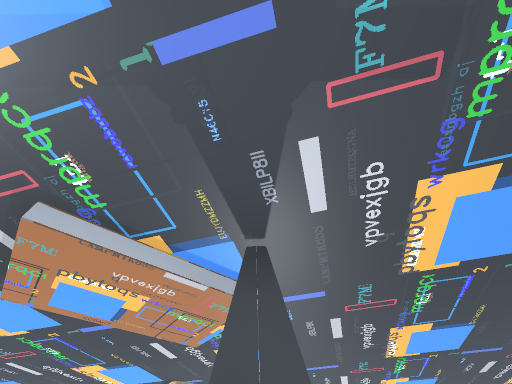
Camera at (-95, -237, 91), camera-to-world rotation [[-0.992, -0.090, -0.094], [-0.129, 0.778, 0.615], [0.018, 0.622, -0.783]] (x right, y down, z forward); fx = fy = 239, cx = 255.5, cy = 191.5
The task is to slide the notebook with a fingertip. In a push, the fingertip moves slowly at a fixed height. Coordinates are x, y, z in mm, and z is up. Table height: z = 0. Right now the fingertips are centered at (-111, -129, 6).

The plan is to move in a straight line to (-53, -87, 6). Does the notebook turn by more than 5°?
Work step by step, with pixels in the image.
The push goes from (256, 249) to (159, 284).
In the image, it goes mostly left.
The center of mass is at (139, 294).
The push's line passes through the center of mass.
Pushing left, through the center of mass, slides it with almost no turn.
Answer: No.

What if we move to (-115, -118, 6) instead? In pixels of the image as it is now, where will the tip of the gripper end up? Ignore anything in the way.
(261, 261)

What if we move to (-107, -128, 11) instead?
(248, 258)
